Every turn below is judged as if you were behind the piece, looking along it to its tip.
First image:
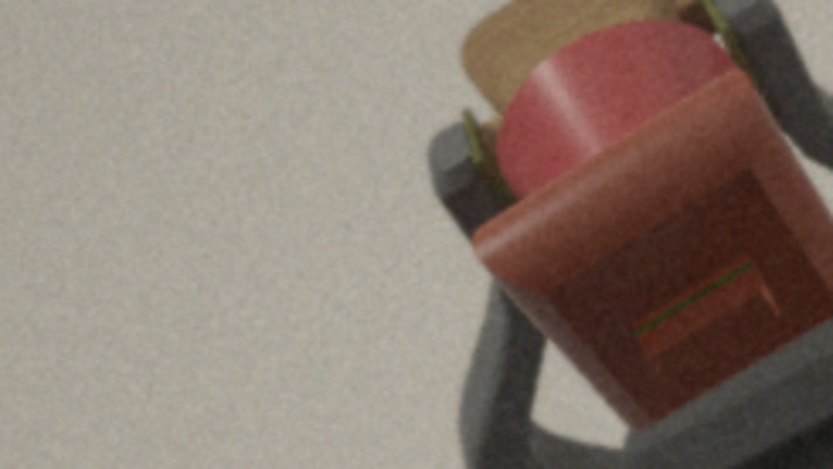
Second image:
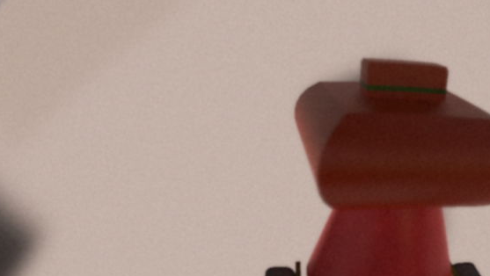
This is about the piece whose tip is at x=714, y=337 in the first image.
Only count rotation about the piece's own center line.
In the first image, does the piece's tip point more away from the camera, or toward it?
toward
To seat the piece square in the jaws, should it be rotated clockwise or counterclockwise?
counterclockwise
